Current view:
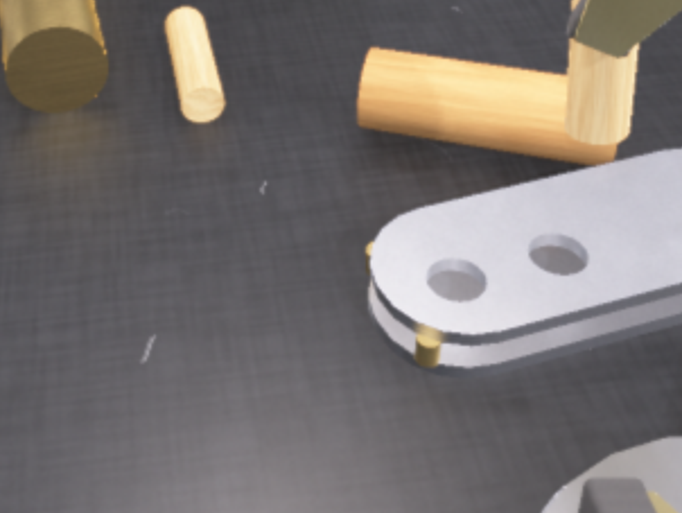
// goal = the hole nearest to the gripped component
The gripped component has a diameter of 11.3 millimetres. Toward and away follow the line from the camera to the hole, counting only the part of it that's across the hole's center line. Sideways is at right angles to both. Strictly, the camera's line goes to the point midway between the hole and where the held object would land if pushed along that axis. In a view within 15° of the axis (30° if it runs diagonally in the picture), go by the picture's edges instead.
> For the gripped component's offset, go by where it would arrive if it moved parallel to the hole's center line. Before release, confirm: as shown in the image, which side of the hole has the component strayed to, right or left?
Right

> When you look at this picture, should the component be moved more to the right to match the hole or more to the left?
left

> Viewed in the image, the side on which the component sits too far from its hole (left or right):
Right

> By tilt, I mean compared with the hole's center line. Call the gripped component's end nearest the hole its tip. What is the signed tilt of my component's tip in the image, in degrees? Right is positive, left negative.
6°

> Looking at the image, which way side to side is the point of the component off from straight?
Right

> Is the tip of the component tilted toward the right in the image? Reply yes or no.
yes

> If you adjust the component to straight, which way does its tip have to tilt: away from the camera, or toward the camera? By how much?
Away from the camera, 5 degrees

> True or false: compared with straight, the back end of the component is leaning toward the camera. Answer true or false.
false
